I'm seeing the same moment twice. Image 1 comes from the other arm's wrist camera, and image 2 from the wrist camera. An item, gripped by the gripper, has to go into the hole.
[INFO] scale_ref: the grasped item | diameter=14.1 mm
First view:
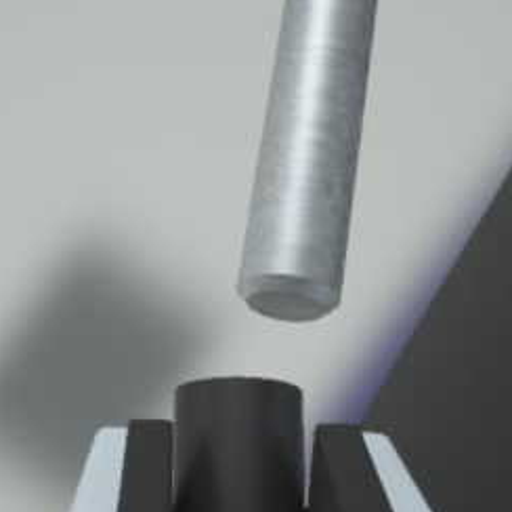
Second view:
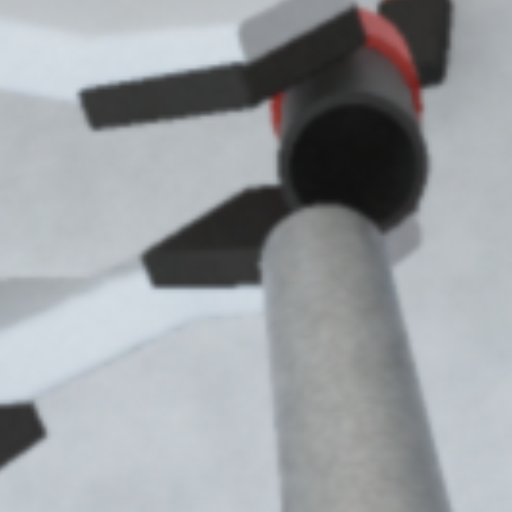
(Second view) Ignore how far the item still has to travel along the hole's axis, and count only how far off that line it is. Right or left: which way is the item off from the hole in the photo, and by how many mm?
Left, 4.1 mm
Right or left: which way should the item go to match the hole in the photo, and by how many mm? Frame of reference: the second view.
Right, 4.1 mm
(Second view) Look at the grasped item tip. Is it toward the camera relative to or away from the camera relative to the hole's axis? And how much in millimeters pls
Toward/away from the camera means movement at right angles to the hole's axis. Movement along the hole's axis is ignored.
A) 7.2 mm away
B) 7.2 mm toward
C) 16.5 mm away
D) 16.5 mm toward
A
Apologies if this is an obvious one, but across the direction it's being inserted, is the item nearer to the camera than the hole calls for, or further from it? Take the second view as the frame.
further
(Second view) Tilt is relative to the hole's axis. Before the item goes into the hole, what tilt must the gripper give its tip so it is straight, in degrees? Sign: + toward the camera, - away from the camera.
-8°
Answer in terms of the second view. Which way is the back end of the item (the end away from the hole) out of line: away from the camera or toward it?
Away from the camera
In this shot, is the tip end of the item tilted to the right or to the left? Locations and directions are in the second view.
It's tilted to the left.
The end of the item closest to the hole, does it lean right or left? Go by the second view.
It leans left.
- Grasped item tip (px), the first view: (286, 307)
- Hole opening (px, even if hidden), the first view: (238, 393)
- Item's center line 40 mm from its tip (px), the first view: (322, 61)
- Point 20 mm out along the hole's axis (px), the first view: (237, 258)
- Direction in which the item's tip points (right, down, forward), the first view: [-0.18, 0.93, -0.32]
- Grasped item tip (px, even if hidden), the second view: (323, 257)
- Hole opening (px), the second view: (353, 167)
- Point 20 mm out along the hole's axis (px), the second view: (358, 216)
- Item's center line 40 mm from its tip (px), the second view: (356, 455)
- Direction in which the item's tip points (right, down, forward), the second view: [-0.06, -0.53, 0.85]
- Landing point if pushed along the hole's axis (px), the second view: (322, 230)
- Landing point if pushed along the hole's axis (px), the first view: (287, 383)
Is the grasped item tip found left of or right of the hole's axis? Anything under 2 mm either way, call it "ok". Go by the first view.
Right
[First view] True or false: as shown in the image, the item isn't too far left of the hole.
True
